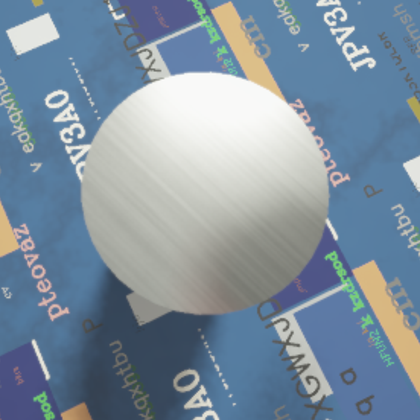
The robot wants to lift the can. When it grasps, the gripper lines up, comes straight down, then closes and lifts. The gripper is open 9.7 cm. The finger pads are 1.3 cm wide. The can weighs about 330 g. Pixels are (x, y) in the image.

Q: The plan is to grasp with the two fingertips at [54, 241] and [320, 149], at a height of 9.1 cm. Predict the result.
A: It's held firmly, and lifts cleanly.
